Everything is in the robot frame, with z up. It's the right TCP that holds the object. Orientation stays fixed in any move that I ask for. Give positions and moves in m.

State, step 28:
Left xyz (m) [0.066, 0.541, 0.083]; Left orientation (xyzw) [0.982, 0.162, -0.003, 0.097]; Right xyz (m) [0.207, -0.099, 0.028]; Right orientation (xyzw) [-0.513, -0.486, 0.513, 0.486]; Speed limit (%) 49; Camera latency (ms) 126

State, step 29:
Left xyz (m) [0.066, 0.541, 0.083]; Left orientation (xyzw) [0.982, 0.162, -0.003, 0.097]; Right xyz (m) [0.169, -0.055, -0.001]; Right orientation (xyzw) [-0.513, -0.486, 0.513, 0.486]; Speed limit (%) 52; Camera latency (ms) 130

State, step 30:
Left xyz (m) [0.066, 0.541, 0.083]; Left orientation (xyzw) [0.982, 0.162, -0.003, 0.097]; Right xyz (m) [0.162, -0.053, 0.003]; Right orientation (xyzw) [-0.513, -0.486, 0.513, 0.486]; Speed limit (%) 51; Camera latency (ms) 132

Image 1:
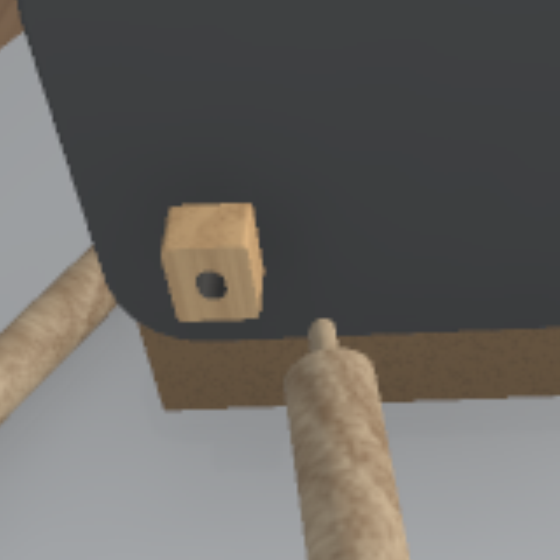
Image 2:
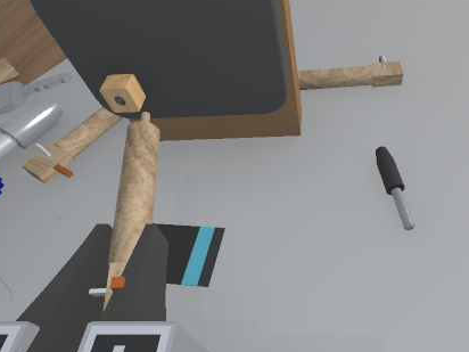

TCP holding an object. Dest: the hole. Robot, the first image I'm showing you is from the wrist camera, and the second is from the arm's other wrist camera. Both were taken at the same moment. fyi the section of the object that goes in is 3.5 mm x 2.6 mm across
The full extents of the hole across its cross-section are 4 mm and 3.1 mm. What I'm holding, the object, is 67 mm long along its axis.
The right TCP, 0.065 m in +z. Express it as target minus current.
[0.000, 0.000, 0.065]
